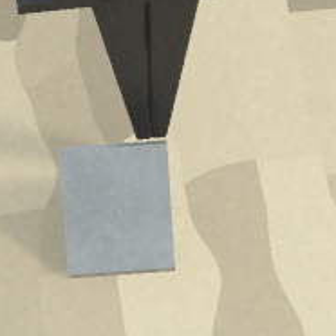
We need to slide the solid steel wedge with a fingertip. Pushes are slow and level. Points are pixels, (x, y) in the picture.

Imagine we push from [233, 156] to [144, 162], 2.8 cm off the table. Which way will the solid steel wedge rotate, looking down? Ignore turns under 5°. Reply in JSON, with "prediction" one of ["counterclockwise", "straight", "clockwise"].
{"prediction": "counterclockwise"}
